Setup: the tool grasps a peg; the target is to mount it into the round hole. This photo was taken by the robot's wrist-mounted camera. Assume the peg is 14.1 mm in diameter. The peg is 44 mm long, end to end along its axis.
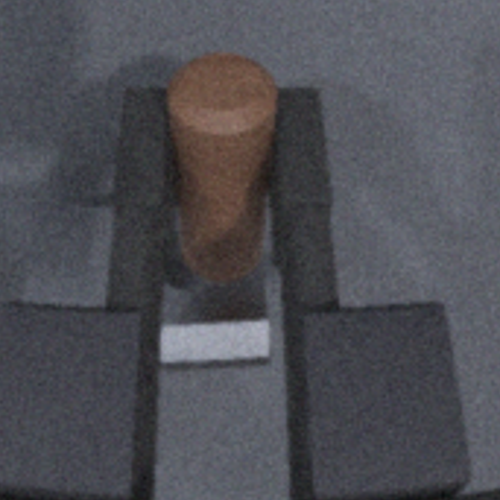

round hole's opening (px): (191, 258)
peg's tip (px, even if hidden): (222, 251)
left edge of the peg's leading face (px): (193, 255)
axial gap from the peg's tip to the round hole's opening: 11.4 mm
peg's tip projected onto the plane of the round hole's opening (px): (225, 281)
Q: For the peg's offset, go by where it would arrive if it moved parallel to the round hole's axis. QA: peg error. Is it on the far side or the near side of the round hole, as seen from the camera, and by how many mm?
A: Near side, 6.3 mm
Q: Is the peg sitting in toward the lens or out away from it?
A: in
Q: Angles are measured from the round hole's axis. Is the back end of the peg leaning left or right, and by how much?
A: Right, 3°
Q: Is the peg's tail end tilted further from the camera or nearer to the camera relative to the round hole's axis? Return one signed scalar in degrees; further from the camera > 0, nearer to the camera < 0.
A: -2
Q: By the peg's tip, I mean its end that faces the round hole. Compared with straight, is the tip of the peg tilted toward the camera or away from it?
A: The tip is tilted 2° away from the camera.
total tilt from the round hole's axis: 4 deg
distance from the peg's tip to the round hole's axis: 8.5 mm
